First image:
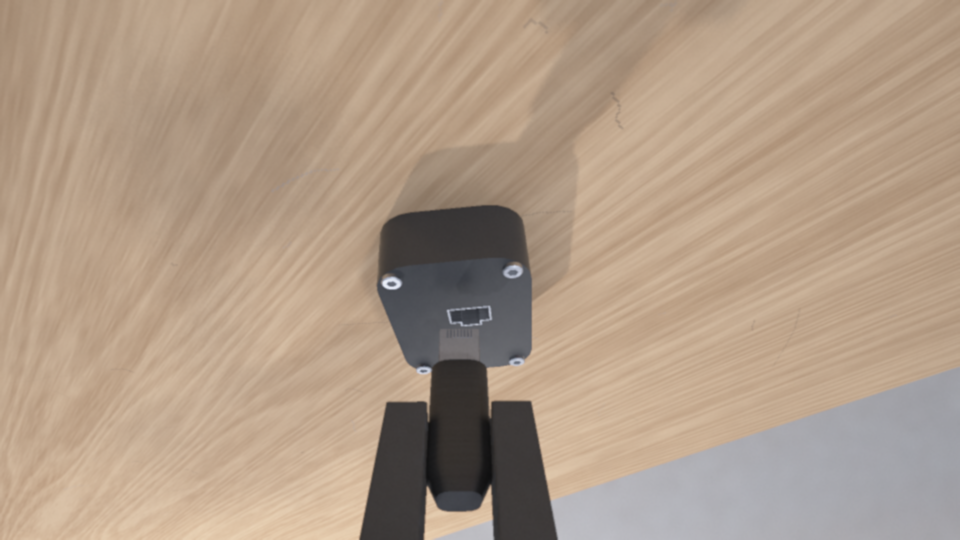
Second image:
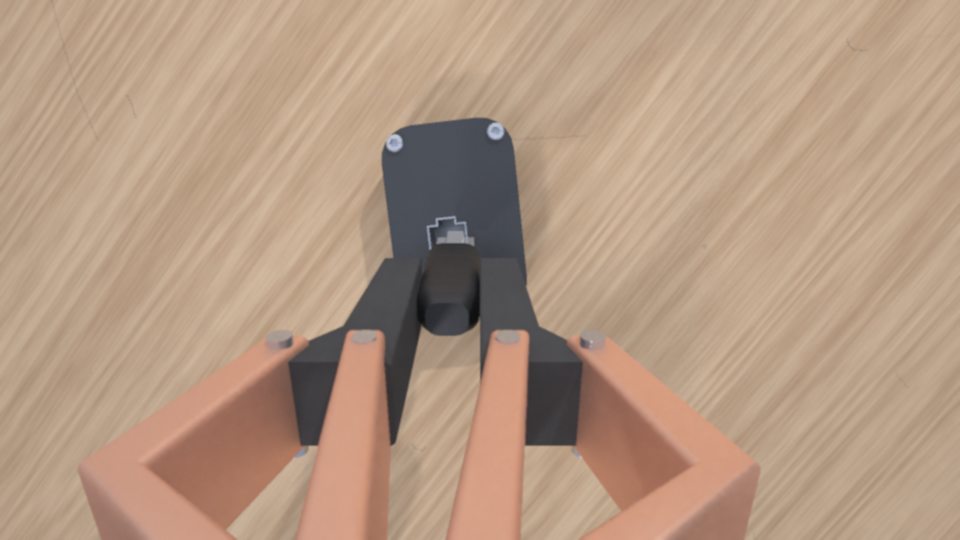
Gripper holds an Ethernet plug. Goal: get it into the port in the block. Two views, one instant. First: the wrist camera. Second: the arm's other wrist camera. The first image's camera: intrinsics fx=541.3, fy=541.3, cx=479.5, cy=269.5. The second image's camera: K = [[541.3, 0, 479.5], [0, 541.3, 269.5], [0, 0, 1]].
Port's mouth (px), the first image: [469, 314]
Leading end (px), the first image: [459, 336]
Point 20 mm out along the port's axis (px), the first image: [473, 373]
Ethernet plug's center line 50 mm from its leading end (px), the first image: [459, 491]
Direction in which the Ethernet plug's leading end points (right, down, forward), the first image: [-0.03, -0.61, 0.79]
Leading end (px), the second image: [456, 246]
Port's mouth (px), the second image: [447, 236]
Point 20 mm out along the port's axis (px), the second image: [441, 238]
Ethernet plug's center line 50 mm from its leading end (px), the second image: [447, 315]
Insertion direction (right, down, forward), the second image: [0.04, -0.10, 0.99]
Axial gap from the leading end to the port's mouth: 9.3 mm
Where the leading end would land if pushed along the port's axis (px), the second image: [458, 245]
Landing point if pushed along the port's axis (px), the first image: [458, 310]
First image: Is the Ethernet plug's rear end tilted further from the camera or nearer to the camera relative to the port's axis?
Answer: Nearer
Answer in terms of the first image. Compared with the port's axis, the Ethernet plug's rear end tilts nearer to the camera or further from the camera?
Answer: Nearer
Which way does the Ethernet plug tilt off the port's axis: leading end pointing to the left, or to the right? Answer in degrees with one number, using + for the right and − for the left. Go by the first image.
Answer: 2
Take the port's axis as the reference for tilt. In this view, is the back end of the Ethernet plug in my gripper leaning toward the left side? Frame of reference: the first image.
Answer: Yes
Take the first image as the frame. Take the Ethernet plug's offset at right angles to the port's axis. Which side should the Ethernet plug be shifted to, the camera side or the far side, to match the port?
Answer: The far side, 3.2 mm.
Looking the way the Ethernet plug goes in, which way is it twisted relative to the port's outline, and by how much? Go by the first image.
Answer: Clockwise, 7°
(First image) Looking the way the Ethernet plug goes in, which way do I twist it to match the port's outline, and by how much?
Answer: Counterclockwise, 7°
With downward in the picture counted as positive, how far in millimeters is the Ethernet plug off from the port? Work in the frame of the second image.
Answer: +3.1 mm
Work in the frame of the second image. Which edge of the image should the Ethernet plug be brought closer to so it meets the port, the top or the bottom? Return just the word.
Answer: top
